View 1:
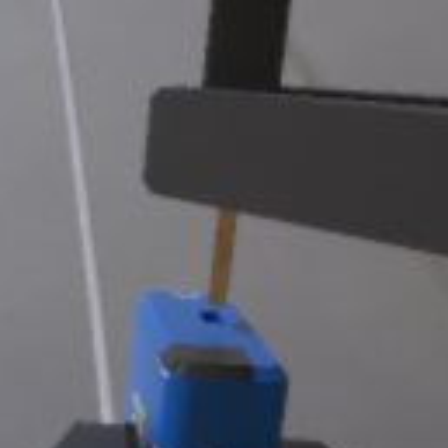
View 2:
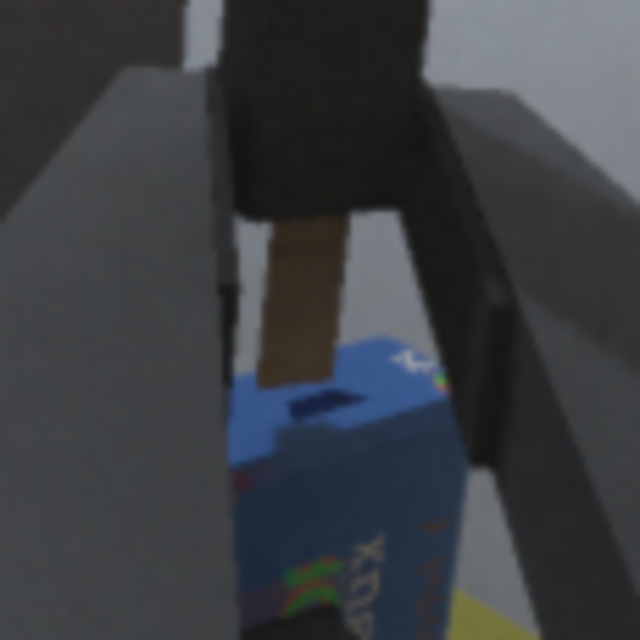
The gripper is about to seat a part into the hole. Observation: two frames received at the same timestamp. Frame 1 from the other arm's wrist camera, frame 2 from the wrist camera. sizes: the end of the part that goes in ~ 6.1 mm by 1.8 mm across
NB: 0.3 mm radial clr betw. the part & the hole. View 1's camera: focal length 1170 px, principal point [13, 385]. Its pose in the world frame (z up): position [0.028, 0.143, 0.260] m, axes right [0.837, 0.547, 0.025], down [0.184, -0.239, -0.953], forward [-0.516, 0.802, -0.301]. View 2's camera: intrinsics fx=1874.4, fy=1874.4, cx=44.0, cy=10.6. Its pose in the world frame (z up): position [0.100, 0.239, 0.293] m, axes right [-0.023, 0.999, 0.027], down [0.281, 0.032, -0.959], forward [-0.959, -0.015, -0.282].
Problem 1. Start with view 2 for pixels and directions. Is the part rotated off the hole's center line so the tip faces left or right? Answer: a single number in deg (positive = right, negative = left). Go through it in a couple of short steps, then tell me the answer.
Tip at [288, 380]
20 mm back along its center line: [314, 114]
If it were straight, that would be at [314, 114]
The difference has a component of 0.0 px right
At about 15.15 px/mm, that's 0.0 / 15.15 = 0.0 mm
Its back end leans asin(0.0 / 20) = 0° that way
Answer: 0
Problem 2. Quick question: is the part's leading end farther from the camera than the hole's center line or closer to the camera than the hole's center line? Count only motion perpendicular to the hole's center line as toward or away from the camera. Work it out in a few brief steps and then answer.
View 2: tip at [288, 380], hole at [321, 402]
View 1: tip at [217, 301], hole at [211, 317]
Let g be the gap along the axis, d the offset away from view 2's camera, and s the offset to the right in view 2
s ≈ -2.4 mm
In view 2 it looks 1.2 mm out along the axis: 0.87 g + 0.49 d = 1.2
In view 1 it looks 0.4 mm across the axis (right is positive): -0.85 d + 0.52 s = 0.4
Solving: g = 2.5 mm, d = -1.9 mm
Answer: Closer
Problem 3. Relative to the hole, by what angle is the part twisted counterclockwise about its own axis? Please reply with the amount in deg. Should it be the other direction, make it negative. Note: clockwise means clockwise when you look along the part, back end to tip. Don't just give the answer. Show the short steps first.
Across its tip, its midline runs from [250, 385] to [326, 375]
Matched to the hole, that would run from [255, 390] to [321, 371]
So it's rolled about 13° clockwise
Answer: -13
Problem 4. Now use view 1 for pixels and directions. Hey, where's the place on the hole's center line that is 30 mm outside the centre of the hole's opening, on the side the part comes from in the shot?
[245, 27]
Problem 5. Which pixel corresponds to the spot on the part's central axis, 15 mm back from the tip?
[234, 156]
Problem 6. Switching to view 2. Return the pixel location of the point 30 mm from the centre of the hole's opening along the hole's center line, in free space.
[363, 2]
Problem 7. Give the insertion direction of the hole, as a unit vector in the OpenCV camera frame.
[-0.05, 0.95, 0.31]
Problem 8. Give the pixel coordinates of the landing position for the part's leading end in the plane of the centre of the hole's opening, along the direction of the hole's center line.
[285, 411]
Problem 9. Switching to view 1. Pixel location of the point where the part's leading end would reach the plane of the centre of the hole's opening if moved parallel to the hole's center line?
[214, 324]
